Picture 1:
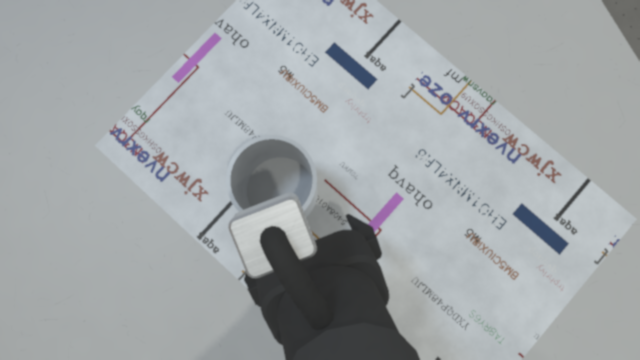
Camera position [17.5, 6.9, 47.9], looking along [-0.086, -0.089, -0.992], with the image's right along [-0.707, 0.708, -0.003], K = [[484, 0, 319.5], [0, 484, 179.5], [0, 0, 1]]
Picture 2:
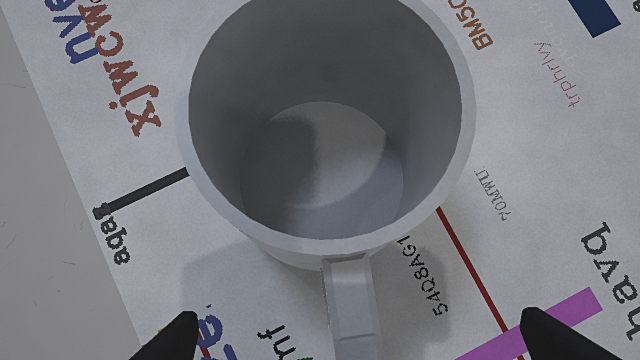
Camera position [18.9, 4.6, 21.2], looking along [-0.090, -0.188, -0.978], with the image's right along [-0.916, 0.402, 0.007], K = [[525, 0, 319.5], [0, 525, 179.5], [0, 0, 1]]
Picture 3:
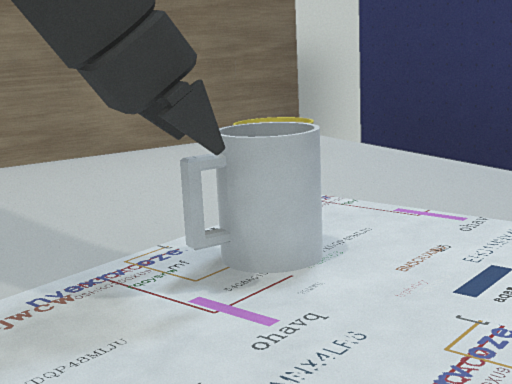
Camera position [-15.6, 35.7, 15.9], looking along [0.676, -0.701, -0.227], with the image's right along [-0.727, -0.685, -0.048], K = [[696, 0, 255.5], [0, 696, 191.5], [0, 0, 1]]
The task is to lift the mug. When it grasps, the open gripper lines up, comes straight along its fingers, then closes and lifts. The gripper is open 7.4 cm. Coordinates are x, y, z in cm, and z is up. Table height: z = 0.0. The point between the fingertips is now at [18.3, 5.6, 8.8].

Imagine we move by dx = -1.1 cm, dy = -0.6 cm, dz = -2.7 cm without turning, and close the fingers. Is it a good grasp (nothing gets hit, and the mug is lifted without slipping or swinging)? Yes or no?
Yes

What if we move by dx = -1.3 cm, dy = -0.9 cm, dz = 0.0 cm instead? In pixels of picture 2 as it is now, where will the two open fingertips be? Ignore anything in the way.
[235, 262] and [550, 258]

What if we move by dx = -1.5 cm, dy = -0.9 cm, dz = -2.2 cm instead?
[254, 263] and [521, 260]

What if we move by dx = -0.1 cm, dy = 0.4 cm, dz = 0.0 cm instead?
[206, 336] and [531, 332]

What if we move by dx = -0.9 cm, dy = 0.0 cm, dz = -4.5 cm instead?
[255, 302] and [491, 299]
